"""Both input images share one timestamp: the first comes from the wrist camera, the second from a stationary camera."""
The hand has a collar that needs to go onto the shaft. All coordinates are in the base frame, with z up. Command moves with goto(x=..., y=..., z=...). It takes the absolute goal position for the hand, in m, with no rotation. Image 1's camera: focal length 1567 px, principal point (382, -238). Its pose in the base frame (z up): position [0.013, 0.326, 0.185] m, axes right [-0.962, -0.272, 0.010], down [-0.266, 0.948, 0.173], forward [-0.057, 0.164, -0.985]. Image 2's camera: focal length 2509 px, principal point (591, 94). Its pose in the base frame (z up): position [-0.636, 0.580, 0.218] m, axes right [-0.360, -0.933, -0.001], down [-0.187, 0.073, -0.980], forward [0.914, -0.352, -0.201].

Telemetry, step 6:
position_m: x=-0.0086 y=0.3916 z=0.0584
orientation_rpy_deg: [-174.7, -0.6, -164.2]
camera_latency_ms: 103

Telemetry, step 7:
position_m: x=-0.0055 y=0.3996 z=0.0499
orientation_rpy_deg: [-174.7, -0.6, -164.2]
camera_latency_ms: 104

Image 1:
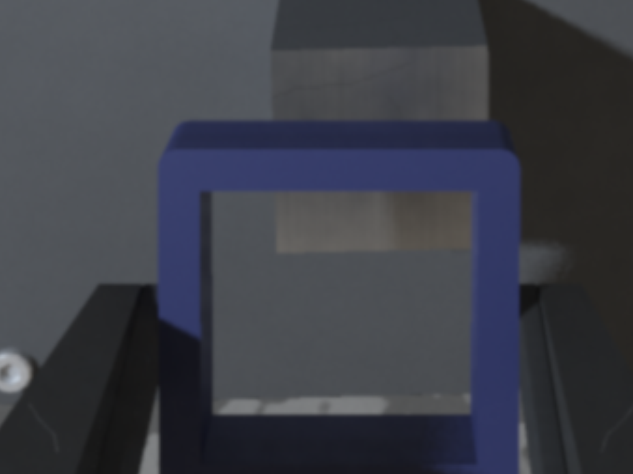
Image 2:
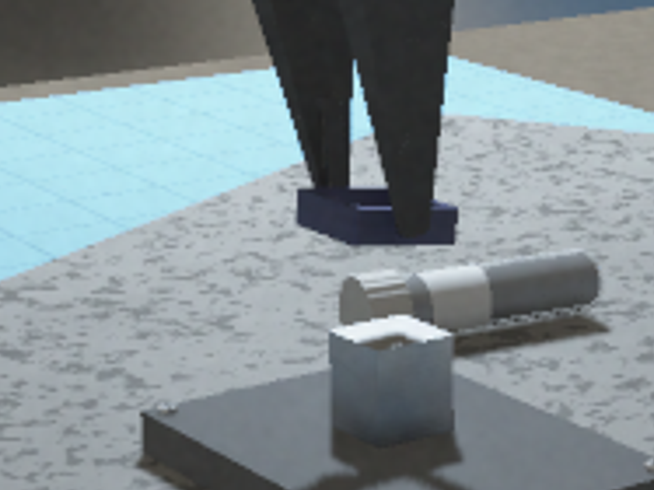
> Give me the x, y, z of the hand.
x=-0.0055 y=0.3996 z=0.0499
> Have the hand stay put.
goto(x=-0.0055, y=0.3996, z=0.0499)
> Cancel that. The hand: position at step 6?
x=-0.0086 y=0.3916 z=0.0584
